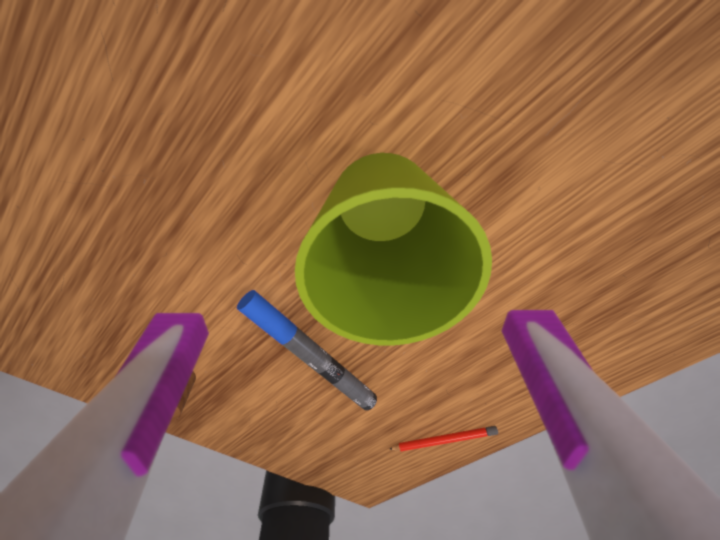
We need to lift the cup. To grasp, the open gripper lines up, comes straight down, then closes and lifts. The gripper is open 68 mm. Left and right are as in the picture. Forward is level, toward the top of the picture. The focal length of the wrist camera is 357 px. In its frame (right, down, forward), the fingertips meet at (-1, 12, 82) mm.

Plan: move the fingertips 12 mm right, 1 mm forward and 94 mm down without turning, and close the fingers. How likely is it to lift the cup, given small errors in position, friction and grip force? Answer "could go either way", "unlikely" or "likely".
could go either way

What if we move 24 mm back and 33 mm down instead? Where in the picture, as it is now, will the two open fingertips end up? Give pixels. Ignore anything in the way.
(256, 304) and (454, 302)

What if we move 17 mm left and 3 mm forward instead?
(125, 315) and (430, 312)
